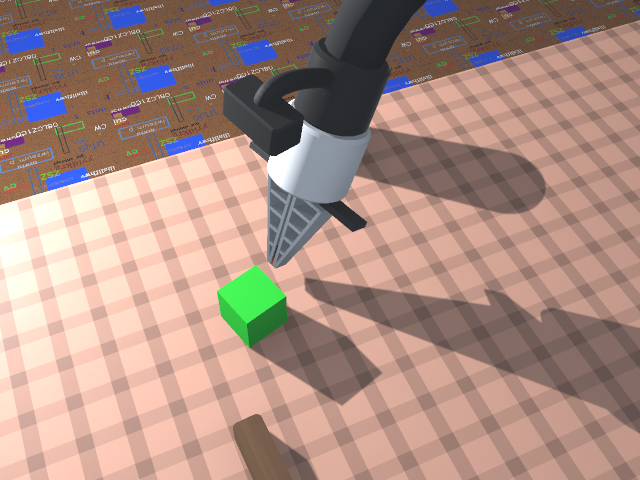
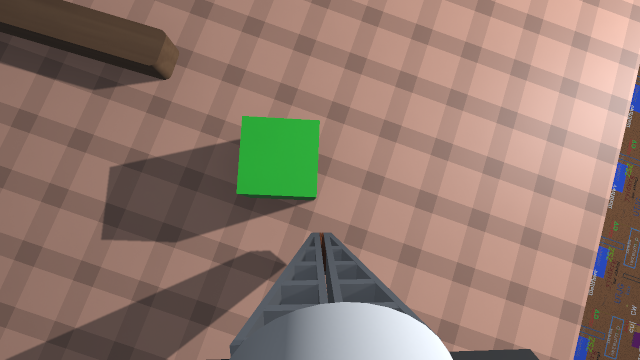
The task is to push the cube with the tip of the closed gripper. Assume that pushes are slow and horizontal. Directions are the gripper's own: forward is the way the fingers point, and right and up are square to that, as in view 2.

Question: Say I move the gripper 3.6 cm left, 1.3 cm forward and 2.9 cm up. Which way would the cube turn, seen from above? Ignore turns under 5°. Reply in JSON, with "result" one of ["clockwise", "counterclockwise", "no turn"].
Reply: {"result": "clockwise"}
